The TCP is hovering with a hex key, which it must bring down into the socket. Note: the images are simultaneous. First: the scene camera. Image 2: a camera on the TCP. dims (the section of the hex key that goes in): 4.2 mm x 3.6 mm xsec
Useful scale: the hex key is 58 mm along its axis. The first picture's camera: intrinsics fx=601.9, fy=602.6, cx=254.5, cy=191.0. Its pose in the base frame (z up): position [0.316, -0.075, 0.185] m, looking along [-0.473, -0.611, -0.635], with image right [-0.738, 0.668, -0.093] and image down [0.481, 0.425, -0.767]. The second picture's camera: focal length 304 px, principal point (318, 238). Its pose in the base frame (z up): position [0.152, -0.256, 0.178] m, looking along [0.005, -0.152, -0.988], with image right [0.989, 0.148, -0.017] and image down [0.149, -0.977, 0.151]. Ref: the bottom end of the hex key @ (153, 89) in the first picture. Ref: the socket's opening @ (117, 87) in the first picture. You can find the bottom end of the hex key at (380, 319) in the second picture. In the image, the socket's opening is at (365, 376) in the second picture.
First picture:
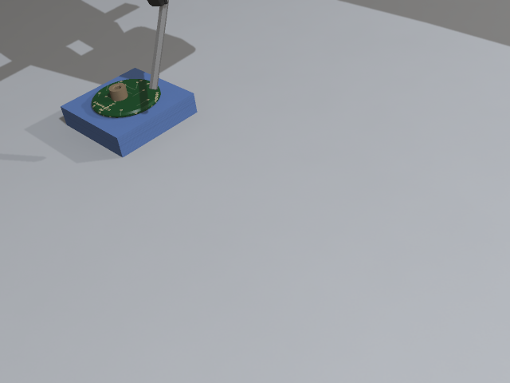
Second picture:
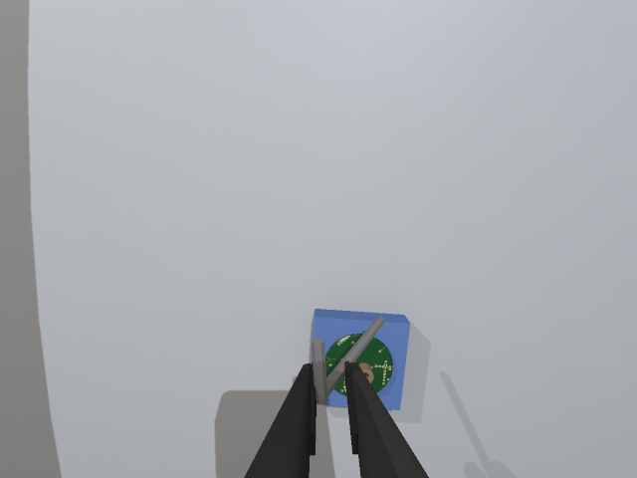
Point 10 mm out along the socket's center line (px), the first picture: (112, 70)
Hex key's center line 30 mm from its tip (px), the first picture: (161, 27)
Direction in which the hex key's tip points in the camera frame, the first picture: [-0.17, 0.96, 0.22]
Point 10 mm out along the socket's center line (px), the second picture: (367, 388)
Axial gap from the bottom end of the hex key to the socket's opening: 12.4 mm
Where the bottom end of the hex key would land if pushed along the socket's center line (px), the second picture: (376, 310)
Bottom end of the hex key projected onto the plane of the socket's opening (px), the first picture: (158, 110)

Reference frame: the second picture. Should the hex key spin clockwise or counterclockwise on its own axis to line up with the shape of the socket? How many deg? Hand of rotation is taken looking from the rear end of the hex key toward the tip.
Can't tell exactly from this view: probably between 12.0 deg clockwise and 21.0 deg counterclockwise. A closer look or another angle would help.

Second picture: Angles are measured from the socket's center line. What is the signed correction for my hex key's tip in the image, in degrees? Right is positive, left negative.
-30.5°

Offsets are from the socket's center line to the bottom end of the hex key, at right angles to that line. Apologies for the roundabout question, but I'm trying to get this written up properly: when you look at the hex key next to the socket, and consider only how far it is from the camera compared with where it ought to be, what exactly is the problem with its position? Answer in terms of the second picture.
It's too close to the camera

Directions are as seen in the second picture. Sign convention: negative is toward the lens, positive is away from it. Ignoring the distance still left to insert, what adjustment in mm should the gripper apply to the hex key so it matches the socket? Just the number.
34.5

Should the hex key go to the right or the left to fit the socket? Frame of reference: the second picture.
It should go to the left.

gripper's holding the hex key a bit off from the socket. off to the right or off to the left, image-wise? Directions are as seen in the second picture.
to the right
